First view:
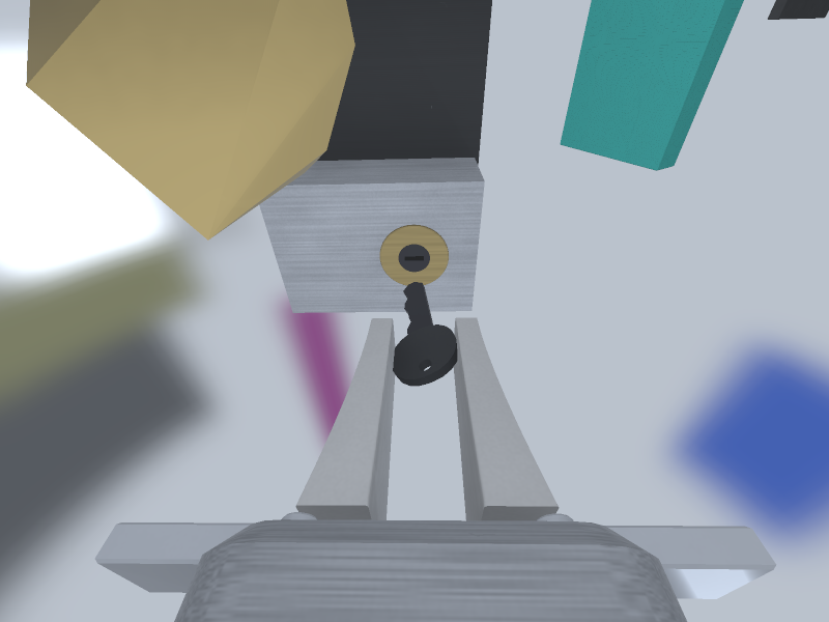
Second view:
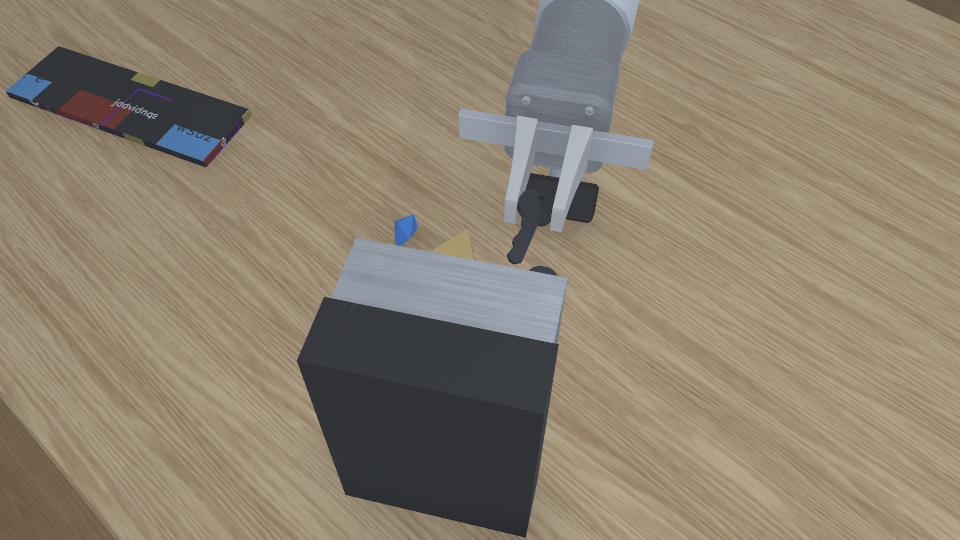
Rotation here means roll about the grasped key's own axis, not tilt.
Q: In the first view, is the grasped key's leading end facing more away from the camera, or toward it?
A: Away

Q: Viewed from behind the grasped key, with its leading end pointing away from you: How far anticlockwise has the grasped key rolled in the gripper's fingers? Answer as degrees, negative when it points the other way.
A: 23.2
